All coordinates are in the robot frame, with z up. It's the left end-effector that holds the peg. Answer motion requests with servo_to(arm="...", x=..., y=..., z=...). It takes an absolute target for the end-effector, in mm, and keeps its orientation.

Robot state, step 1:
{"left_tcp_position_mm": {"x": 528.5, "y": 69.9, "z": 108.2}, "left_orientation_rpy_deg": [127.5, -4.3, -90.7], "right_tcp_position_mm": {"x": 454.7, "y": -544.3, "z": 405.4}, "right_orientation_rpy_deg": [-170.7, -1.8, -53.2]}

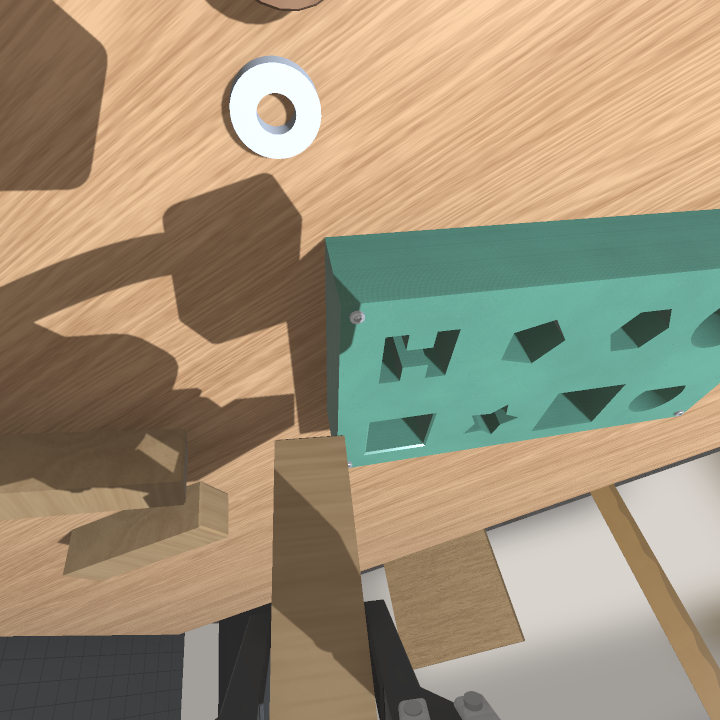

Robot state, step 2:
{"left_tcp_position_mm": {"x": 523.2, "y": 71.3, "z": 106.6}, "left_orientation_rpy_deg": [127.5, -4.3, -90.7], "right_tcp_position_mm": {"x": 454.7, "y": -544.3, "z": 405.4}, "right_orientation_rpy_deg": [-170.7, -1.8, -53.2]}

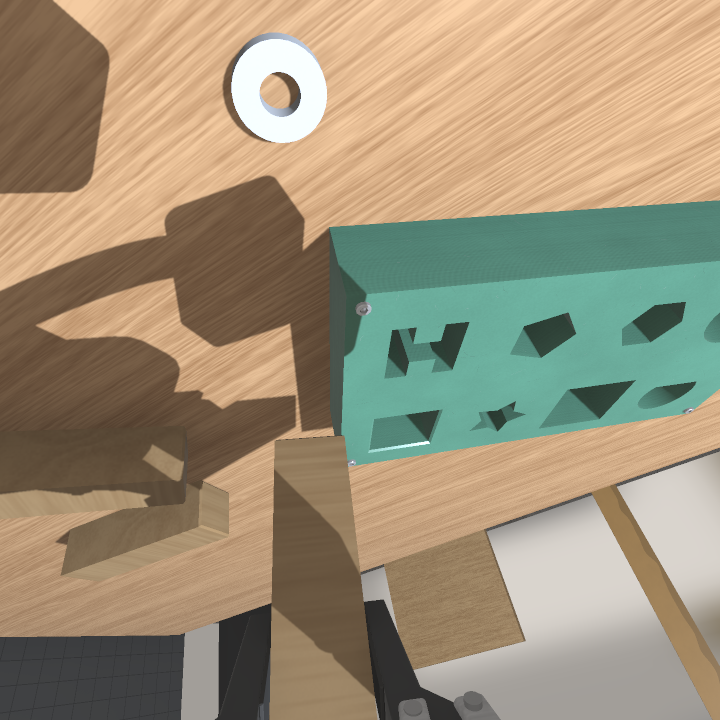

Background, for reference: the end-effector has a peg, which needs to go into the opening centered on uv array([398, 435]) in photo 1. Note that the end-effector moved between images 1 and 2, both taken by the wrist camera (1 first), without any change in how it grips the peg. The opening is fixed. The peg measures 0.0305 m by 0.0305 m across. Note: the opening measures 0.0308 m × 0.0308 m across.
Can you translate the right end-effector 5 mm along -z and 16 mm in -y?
servo_to(arm="right", x=454.7, y=-560.3, z=400.4)
